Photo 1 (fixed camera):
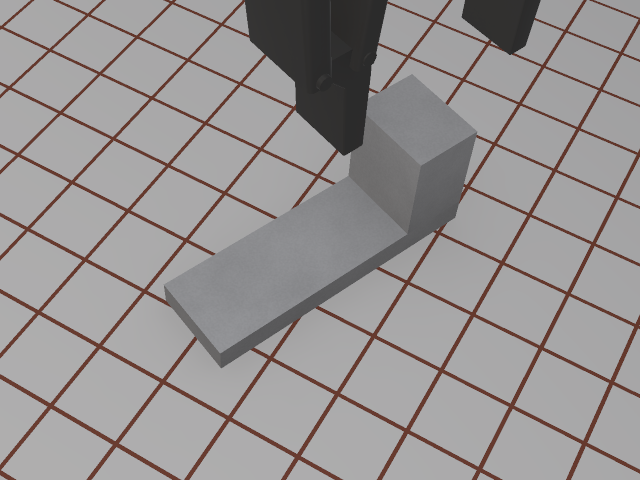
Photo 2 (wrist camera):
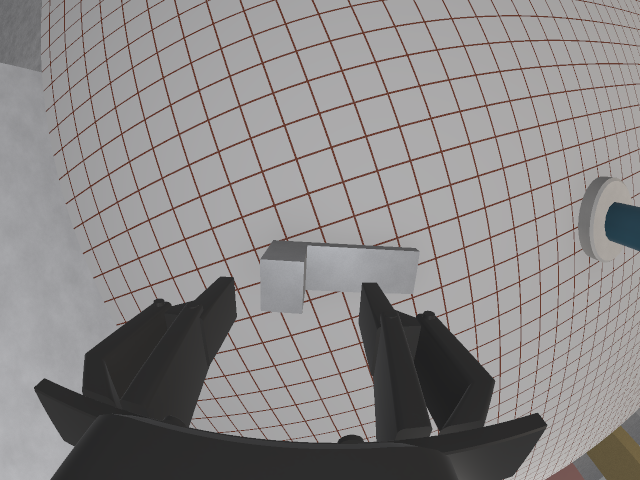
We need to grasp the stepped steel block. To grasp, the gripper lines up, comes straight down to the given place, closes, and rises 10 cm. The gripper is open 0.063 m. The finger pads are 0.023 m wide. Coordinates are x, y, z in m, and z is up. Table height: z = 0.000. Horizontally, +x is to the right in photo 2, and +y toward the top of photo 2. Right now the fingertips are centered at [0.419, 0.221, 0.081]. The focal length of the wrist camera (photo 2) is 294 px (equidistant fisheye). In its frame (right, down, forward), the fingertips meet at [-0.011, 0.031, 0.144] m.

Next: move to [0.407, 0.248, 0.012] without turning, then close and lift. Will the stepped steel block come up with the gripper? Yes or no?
No

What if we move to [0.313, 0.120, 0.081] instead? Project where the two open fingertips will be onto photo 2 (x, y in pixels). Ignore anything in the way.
[126, 406] and [198, 424]

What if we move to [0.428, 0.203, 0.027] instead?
[271, 290] and [362, 293]

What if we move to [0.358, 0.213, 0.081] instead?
[140, 305] and [241, 316]

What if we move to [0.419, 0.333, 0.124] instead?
[192, 36] and [381, 31]
